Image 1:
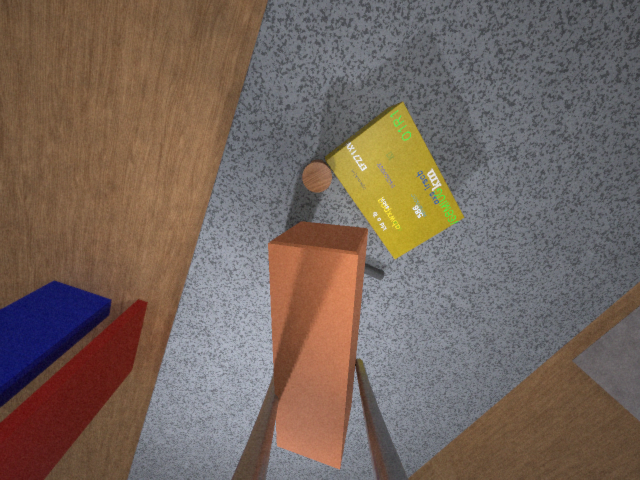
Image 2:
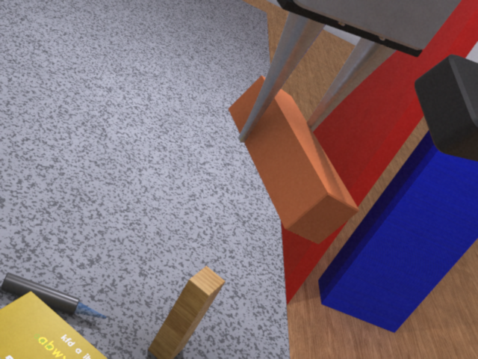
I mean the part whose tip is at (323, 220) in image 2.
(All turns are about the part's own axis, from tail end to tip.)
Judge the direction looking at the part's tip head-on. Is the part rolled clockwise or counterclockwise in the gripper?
clockwise
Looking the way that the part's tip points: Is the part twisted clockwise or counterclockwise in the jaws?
counterclockwise
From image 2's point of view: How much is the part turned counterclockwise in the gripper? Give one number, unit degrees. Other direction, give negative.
-16.5
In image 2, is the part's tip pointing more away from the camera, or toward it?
toward
